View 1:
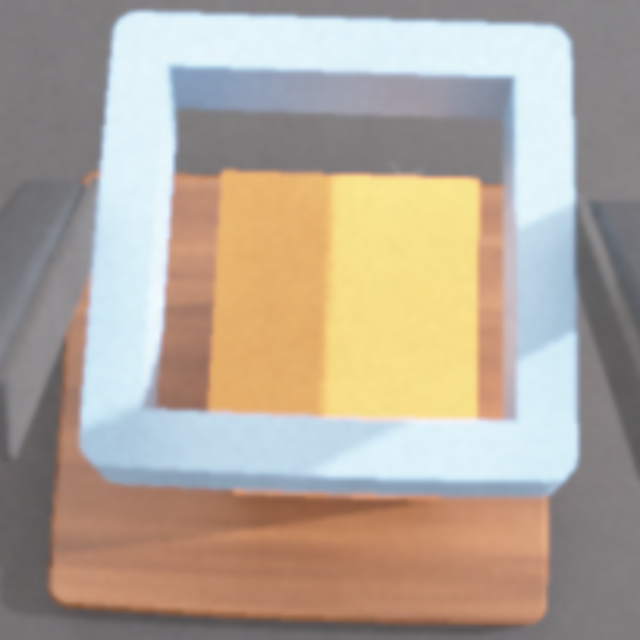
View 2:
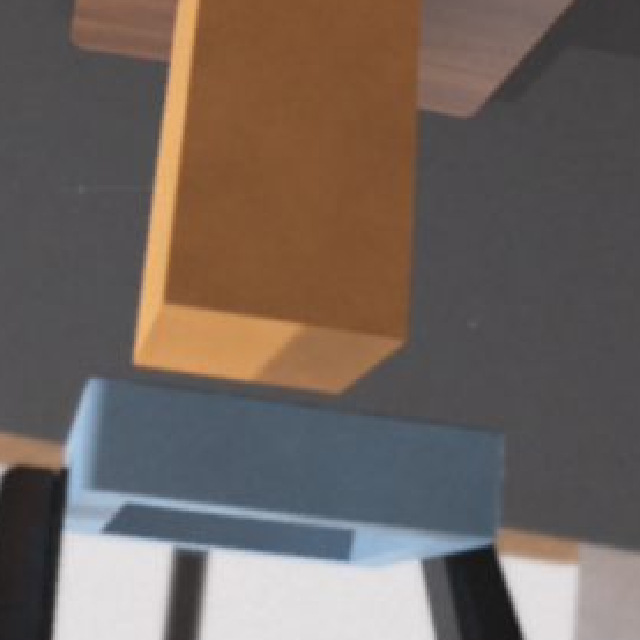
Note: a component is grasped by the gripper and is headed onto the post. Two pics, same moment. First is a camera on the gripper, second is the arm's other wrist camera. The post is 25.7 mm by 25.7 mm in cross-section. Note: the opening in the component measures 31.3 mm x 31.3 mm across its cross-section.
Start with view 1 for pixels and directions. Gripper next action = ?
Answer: It's lined up and straight, so slide it straight on.
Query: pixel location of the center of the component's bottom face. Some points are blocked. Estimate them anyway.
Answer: (334, 271)
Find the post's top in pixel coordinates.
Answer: (346, 299)
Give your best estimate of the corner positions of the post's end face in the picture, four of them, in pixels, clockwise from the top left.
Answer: (222, 171), (477, 179), (476, 432), (207, 423)
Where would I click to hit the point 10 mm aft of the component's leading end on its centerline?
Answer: (335, 240)
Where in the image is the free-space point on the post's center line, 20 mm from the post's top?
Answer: (349, 241)
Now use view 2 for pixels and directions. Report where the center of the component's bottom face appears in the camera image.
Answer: (262, 440)
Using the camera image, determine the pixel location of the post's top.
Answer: (259, 353)
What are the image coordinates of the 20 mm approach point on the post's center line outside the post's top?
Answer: (242, 530)
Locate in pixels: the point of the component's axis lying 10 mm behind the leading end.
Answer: (253, 530)
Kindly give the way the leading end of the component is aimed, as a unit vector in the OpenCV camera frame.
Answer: [0.11, -0.97, 0.21]
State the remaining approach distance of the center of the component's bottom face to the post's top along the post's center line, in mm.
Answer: 9.9 mm
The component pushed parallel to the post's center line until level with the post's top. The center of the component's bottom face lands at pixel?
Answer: (270, 354)
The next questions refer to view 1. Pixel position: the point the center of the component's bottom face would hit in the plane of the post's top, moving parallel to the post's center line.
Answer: (333, 298)
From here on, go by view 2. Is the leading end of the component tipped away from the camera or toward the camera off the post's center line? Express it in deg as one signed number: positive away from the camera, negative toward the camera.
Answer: 0
